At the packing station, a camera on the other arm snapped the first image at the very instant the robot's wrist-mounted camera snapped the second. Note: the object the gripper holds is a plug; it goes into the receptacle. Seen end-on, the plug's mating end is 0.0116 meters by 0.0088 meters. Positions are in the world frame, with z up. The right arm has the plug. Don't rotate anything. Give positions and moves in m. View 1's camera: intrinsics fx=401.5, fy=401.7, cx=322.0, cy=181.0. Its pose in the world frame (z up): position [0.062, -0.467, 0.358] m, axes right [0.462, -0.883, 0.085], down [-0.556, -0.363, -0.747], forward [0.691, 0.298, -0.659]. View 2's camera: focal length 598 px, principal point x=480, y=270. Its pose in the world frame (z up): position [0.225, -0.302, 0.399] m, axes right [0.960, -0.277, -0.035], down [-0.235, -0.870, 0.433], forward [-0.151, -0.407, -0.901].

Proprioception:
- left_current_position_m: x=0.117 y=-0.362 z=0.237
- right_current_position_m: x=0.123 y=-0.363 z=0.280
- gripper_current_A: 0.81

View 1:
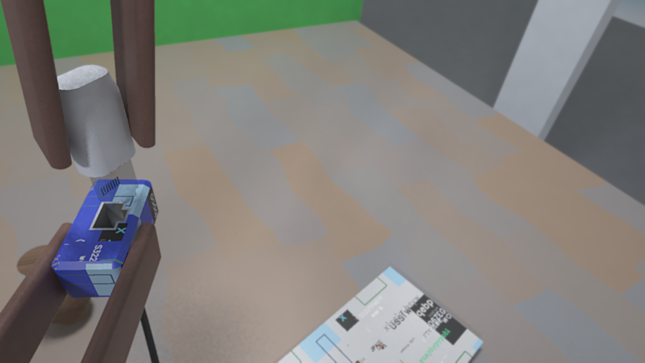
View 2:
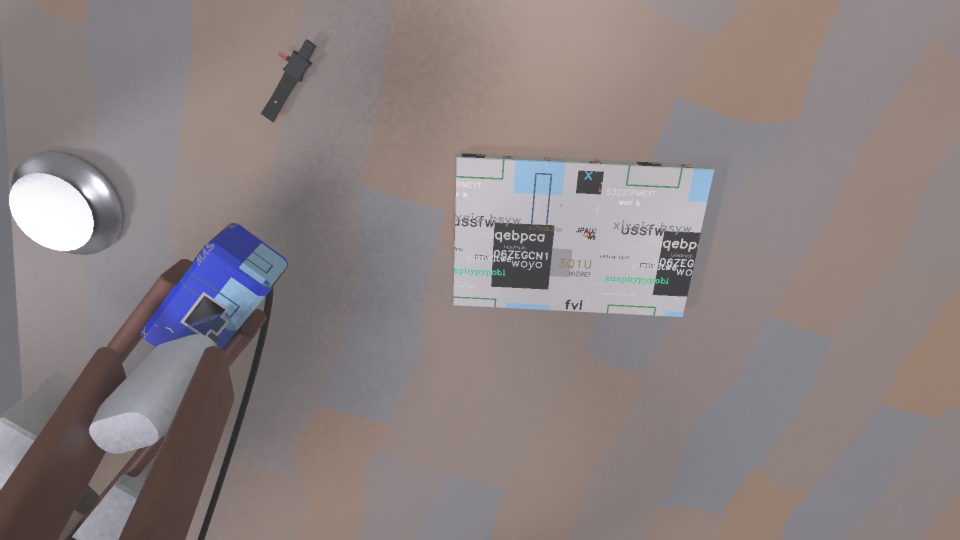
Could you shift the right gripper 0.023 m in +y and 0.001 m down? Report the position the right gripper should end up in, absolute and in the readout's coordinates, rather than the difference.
x=0.123 y=-0.340 z=0.279
